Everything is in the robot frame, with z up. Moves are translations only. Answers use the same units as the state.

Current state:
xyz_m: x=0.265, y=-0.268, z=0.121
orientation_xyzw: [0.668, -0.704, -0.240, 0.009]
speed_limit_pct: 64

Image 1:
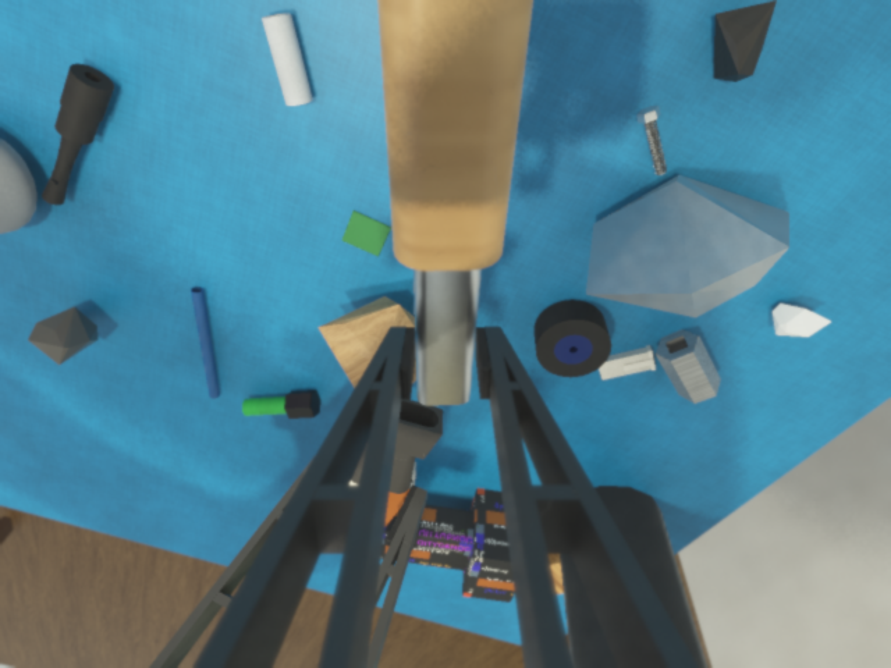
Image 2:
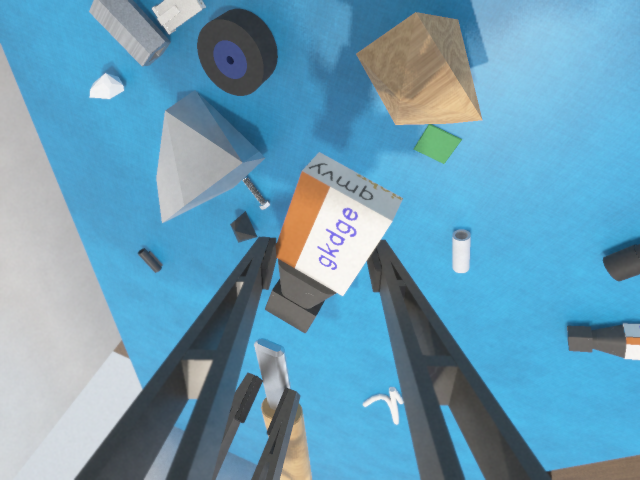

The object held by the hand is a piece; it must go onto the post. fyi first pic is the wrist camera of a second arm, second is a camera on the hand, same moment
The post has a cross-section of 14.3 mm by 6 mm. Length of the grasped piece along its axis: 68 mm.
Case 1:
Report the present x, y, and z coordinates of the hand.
x=0.265, y=-0.268, z=0.121
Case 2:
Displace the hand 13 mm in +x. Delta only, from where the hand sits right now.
x=0.013, y=0.000, z=0.000
